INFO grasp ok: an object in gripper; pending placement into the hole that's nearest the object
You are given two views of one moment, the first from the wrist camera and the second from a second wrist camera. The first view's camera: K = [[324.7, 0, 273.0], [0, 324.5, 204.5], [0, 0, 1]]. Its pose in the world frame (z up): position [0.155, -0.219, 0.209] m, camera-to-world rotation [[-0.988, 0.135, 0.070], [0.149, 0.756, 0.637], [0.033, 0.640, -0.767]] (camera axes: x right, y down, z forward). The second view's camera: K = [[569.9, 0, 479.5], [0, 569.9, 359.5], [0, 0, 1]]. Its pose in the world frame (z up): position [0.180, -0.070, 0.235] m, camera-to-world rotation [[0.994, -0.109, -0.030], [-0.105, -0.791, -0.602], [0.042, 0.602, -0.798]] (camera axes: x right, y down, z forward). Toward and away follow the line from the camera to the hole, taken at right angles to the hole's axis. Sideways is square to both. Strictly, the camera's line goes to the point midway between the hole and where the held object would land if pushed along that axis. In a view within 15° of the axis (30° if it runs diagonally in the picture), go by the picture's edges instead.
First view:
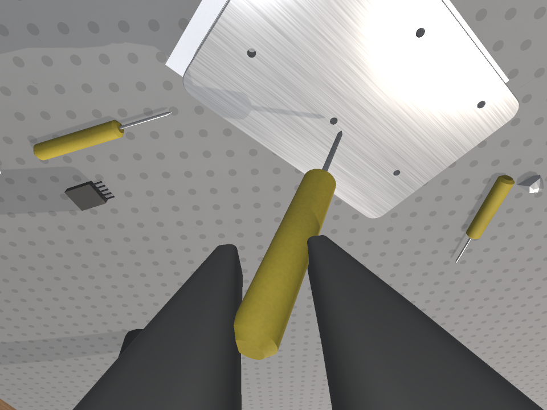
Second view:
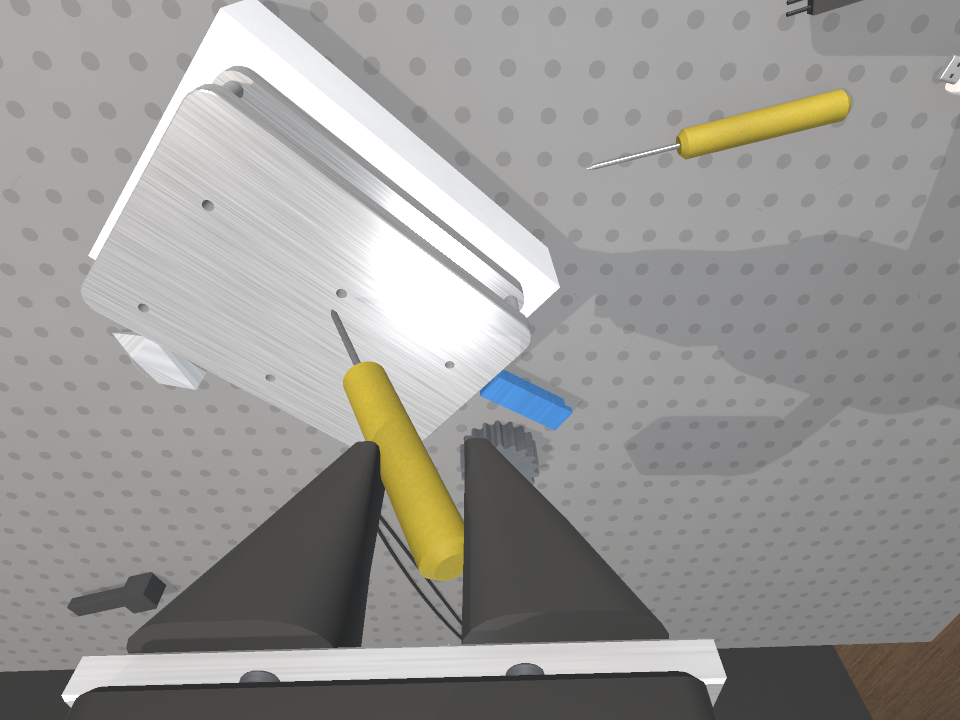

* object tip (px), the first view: (341, 130)
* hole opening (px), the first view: (333, 121)
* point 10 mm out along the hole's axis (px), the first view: (338, 132)
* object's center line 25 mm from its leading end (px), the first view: (327, 164)
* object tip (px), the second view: (331, 309)
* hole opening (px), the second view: (341, 293)
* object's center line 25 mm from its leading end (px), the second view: (353, 355)
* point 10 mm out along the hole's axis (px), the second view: (336, 310)
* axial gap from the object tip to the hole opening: 9.1 mm
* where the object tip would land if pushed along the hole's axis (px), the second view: (336, 293)
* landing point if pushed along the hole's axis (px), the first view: (337, 120)
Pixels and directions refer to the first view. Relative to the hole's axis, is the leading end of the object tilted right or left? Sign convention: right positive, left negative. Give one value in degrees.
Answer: 20
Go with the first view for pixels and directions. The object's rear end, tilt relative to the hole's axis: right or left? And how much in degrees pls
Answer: 20° left
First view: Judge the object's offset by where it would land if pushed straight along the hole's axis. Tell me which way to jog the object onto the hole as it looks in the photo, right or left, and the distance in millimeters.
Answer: Left, 1.3 millimeters
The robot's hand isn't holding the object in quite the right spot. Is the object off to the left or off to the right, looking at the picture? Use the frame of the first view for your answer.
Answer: It's off to the right.
